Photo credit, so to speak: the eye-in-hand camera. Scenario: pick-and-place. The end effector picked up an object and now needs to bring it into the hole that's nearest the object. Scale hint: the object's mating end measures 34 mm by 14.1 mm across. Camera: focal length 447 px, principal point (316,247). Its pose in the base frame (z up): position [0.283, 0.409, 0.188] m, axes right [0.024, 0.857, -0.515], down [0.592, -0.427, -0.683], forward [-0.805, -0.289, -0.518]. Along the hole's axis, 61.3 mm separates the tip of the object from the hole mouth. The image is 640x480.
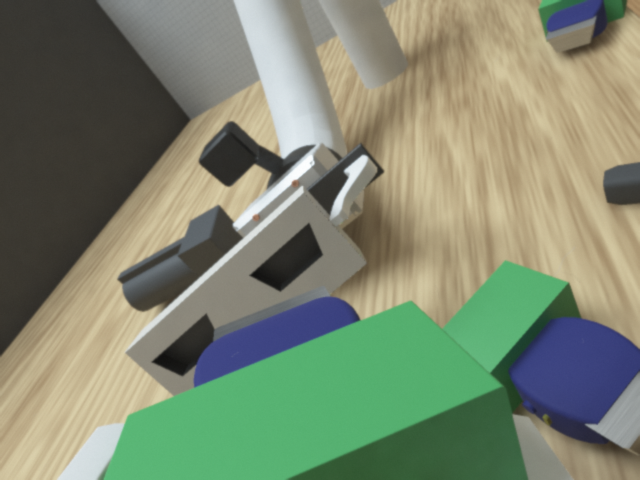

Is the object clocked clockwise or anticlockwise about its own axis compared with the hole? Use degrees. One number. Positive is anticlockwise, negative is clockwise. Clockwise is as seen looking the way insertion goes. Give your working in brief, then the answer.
Across its leading end, its midline runs from (227,345) to (326,306)
Matched to the hole, that would run from (239,361) to (316,290)
So it's rolled about 22° clockwise
Answer: -22

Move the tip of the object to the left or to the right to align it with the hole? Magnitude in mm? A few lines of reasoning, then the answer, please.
Leading end at (277,325), hole at (290,261)
Gap along the axis ≈ 61.3 mm
Pushed straight in, it lands at (283,266)
Its miss has a component of 6.1 px to the left
Scale that way ≈ 2.33 px/mm
Offset = 6.1 / 2.33 = 2.6 mm
Answer: right, 2.6 mm

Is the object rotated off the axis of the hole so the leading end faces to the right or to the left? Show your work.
Leading end at (277,325)
50 mm back along its center line: (303,433)
If it were straight, that would be at (266,435)
The difference has a component of 36.3 px to the right
At about 5.25 px/mm, that's 36.3 / 5.25 = 6.9 mm
Its rear end leans asin(6.9 / 50) = 8° that way, so its leading end points to the left
Answer: left

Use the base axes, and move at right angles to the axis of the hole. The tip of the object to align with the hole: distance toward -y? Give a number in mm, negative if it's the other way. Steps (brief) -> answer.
Move to the right ≈ 2.6 mm, along [0.02, 0.80, -0.60]
Move further from the camera ≈ -2.5 mm, along [0.37, -0.56, -0.74]
y: 2.6 × 0.8 + -2.5 × -0.56 = 3.5 mm
Answer: -3.5

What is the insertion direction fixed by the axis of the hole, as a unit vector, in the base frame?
[-0.93, -0.21, -0.31]

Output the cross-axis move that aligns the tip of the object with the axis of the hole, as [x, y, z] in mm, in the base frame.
[-0.9, 3.5, 0.3]

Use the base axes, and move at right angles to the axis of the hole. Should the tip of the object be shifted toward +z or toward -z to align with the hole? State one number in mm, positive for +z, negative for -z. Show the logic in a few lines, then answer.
Move to the right ≈ 2.6 mm, along [0.02, 0.80, -0.60]
Move further from the camera ≈ -2.5 mm, along [0.37, -0.56, -0.74]
z: 2.6 × -0.6 + -2.5 × -0.74 = 0.3 mm
Answer: 0.3

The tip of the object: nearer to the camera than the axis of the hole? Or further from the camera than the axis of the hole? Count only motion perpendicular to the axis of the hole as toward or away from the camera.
further

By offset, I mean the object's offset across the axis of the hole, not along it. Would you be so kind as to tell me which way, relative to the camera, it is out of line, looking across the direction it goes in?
Away from the camera

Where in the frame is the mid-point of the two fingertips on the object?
(311,427)

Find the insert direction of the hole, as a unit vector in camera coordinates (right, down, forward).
[-0.04, -0.25, 0.97]

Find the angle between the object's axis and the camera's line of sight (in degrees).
25 degrees

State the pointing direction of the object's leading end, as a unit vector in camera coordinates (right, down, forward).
[-0.18, -0.24, 0.95]
